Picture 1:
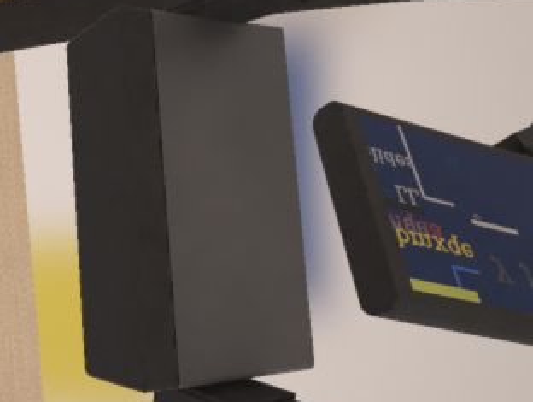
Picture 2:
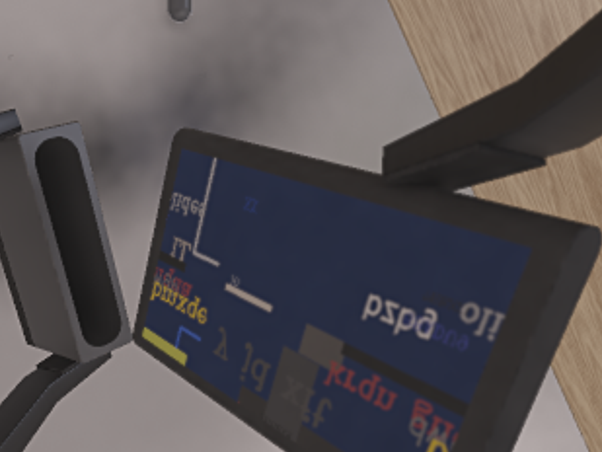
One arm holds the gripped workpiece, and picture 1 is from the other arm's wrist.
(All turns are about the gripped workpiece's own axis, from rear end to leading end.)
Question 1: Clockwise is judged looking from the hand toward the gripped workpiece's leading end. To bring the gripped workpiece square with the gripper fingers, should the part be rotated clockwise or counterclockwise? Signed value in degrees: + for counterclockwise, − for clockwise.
-2
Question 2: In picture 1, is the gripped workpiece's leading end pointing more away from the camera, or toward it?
Toward
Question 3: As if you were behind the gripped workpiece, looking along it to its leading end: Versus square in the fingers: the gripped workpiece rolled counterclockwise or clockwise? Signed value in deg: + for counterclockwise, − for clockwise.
+2
